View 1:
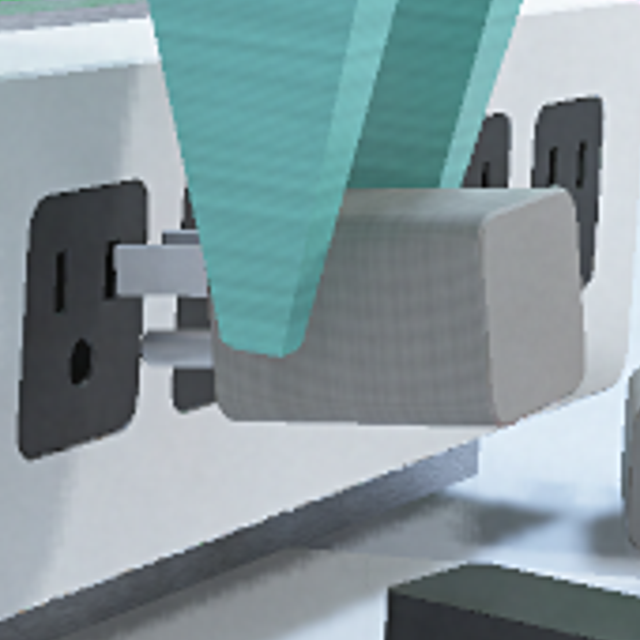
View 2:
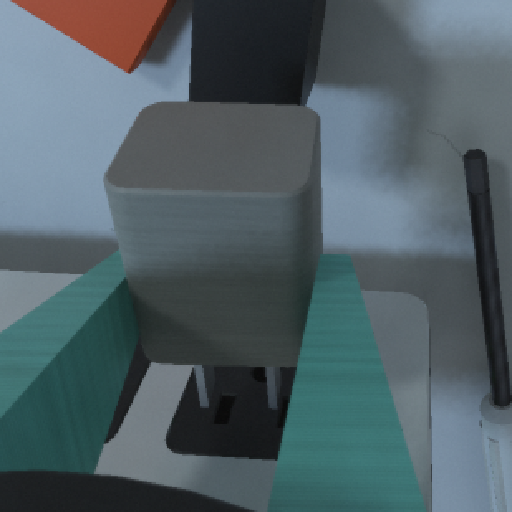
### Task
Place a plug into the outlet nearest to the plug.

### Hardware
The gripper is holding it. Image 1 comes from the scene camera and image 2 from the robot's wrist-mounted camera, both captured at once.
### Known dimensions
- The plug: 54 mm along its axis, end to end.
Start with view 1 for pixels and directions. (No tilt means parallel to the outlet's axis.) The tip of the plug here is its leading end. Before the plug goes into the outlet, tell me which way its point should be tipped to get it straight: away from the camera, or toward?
Toward
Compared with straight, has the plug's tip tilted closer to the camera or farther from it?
Farther from the camera.
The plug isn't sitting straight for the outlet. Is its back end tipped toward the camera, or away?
Toward
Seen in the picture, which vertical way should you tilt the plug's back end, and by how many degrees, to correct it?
Down, 7°
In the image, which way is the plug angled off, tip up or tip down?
Tip down
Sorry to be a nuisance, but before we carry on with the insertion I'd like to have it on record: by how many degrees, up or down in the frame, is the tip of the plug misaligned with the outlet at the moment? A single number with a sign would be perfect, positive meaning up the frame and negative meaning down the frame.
-7°
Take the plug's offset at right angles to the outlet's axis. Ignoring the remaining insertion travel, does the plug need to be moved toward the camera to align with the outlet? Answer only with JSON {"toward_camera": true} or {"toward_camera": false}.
{"toward_camera": true}
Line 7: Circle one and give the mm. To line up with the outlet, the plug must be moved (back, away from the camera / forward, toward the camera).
Forward, toward the camera, 1.5 mm
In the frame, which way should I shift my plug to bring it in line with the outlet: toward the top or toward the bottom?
bottom
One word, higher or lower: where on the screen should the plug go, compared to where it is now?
lower
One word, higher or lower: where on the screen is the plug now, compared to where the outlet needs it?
higher
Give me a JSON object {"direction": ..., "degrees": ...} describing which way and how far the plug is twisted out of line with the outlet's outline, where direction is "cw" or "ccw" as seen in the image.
{"direction": "ccw", "degrees": 3}
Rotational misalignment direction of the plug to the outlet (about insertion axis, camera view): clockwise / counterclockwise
counterclockwise
